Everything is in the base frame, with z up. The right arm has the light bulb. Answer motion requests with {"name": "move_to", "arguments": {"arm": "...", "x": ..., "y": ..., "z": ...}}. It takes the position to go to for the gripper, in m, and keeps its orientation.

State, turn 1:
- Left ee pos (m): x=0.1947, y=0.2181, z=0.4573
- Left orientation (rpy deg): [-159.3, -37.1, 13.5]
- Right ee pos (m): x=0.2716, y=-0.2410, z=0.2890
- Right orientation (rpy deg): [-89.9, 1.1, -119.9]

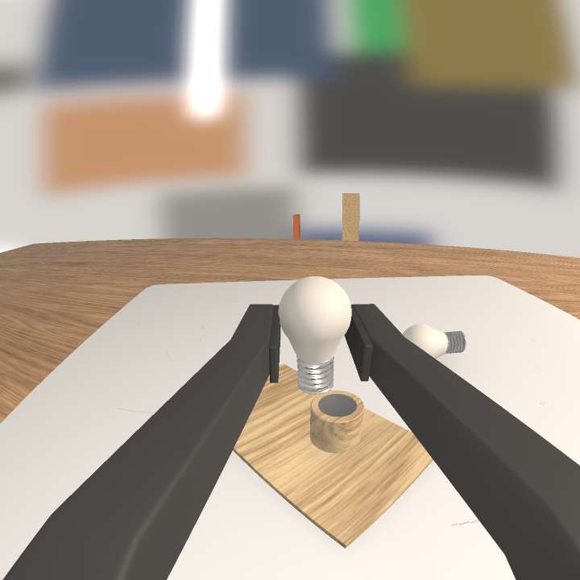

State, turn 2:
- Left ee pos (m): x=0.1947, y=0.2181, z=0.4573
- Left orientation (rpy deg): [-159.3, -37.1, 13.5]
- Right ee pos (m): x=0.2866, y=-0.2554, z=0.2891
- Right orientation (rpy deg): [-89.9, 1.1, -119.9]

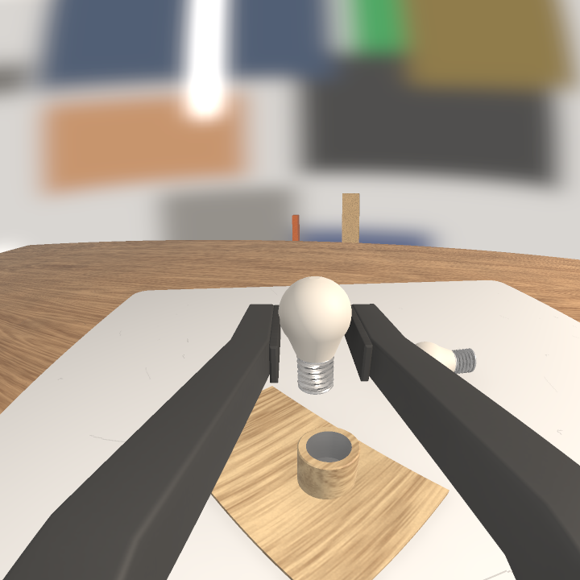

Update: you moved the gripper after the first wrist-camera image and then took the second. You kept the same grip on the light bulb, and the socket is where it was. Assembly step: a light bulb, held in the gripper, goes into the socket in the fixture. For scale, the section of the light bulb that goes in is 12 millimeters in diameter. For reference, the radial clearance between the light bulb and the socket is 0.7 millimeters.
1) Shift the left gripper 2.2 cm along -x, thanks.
{"name": "move_to", "arguments": {"arm": "left", "x": 0.1727, "y": 0.2181, "z": 0.4573}}
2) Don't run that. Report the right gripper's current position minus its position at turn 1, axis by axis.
x=0.0150, y=-0.0144, z=0.0001
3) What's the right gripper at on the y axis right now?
-0.2554
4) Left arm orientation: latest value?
[-159.3, -37.1, 13.5]
